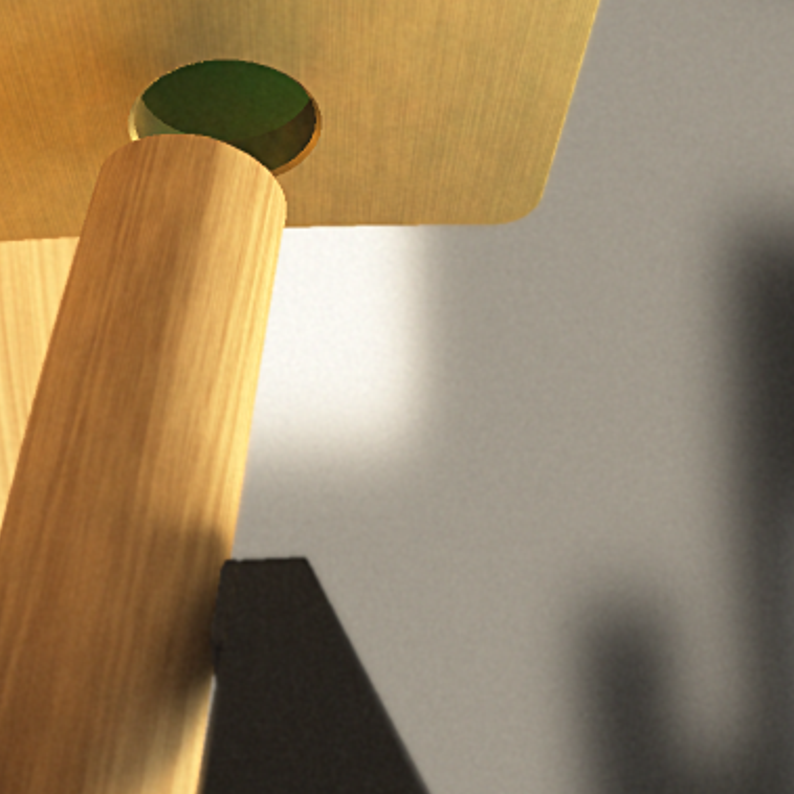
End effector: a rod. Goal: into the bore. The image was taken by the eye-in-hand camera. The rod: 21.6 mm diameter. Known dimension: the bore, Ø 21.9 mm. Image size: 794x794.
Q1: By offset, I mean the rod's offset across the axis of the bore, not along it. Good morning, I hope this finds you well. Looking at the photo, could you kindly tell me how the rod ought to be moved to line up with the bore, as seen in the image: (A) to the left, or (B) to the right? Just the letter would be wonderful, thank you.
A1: B

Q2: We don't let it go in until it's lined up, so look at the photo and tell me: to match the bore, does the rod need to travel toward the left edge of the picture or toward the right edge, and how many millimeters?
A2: Toward the right edge, 3 mm

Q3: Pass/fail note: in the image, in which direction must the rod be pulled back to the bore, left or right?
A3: Right

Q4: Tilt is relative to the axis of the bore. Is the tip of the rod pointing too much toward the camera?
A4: No

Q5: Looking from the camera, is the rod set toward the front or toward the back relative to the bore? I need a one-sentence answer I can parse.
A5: It is set toward the front.

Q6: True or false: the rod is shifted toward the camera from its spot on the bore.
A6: True

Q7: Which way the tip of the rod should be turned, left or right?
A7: It should be turned to the left.

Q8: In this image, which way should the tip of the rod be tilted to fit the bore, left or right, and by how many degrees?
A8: Left, 9 degrees

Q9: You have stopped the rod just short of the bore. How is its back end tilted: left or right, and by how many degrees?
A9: Left, 9°
